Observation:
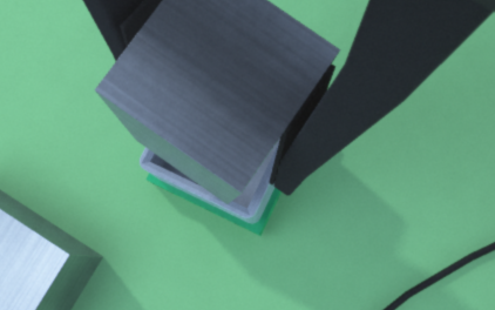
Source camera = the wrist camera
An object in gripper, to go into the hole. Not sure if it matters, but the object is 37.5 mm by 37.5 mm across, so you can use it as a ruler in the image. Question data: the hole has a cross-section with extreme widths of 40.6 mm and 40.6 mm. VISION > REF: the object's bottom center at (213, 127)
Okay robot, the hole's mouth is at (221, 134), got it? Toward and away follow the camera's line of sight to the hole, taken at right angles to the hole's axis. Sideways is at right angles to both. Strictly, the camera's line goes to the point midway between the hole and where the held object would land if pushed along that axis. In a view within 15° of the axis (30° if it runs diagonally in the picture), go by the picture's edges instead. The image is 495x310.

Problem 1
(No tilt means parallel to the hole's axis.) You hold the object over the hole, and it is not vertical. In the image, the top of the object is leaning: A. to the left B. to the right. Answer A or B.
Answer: B
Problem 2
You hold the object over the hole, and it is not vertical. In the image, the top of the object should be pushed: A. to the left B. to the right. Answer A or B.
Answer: A
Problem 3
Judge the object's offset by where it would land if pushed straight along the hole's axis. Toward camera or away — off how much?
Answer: 1.0 mm toward the camera.
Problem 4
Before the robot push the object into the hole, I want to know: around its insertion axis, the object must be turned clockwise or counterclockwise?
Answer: Counterclockwise
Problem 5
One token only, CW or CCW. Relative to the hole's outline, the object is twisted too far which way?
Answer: CW
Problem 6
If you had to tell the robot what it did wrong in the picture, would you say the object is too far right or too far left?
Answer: I'd say it's too far left.
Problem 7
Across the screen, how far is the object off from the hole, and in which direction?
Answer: 1.2 mm to the left
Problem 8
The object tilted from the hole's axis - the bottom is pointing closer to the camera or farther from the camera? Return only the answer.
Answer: Farther
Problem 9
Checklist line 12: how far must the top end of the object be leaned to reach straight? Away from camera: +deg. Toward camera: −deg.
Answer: 8°
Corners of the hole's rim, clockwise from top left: (197, 65), (294, 107), (246, 207), (148, 160)
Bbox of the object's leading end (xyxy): [136, 52, 289, 204]
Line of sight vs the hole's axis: 15 deg
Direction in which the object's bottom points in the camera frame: [-0.03, 0.13, 0.99]
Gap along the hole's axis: 16.1 mm
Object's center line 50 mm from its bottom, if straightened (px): (186, 77)
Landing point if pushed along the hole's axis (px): (219, 138)
